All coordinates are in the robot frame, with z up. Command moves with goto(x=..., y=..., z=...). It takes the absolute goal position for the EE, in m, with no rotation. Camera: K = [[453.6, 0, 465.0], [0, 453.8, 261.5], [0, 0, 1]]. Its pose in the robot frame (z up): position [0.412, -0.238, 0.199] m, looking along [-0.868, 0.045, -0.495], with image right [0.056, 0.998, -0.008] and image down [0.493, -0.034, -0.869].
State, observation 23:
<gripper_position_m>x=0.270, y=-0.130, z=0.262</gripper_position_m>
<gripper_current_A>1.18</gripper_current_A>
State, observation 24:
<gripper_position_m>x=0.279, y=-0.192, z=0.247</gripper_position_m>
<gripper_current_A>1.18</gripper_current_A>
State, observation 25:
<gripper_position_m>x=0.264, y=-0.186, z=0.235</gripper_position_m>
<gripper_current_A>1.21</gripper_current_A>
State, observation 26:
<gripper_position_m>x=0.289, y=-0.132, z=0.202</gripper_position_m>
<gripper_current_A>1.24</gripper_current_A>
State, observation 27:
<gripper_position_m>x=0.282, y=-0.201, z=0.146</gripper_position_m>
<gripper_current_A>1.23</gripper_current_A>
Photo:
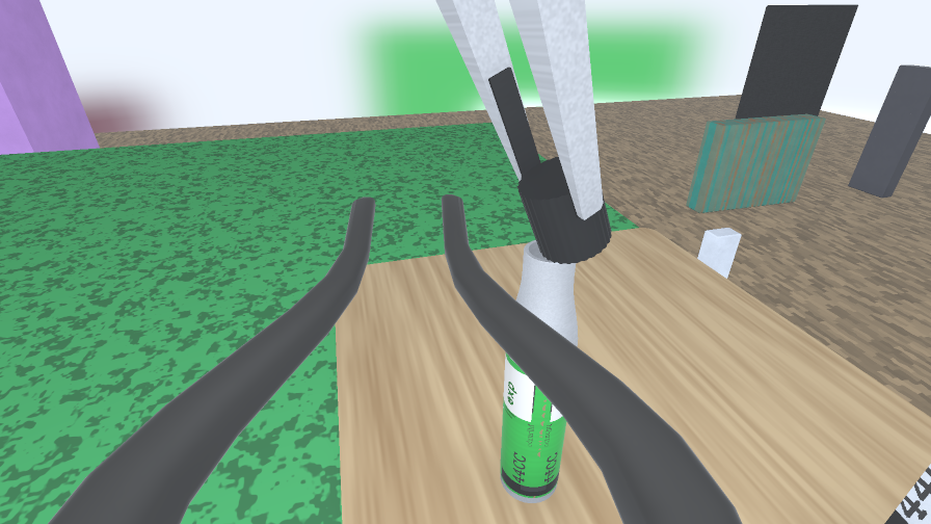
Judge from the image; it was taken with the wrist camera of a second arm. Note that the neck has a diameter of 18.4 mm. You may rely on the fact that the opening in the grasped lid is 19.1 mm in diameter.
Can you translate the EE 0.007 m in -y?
goto(x=0.282, y=-0.208, z=0.146)
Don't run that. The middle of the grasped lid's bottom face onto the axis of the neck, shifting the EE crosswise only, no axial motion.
goto(x=0.277, y=-0.207, z=0.146)
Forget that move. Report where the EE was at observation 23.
x=0.270, y=-0.130, z=0.262
